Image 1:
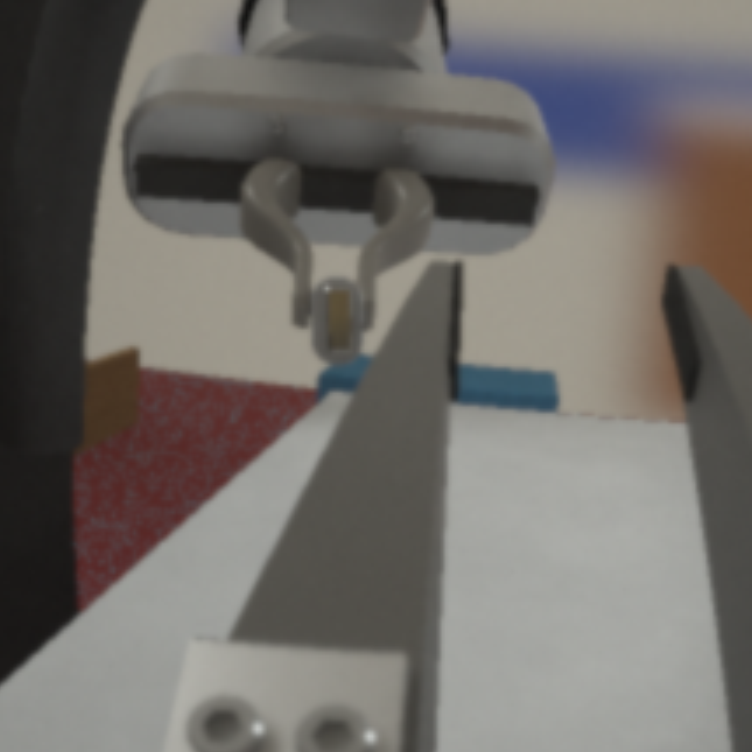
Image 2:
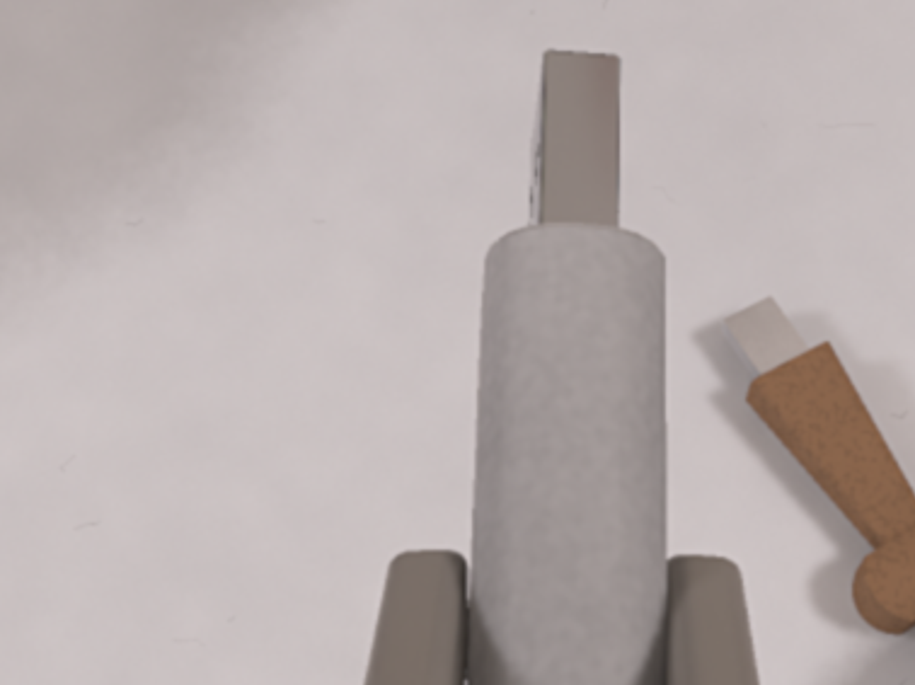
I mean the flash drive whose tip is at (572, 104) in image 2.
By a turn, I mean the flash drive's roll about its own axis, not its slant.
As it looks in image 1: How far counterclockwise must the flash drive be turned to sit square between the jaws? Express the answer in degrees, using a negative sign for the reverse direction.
-4.9
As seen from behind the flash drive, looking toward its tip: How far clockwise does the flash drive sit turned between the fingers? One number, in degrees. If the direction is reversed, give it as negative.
+4.9
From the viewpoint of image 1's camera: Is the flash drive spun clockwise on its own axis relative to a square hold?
no
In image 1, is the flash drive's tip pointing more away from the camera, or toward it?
toward
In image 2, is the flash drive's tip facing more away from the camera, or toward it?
away
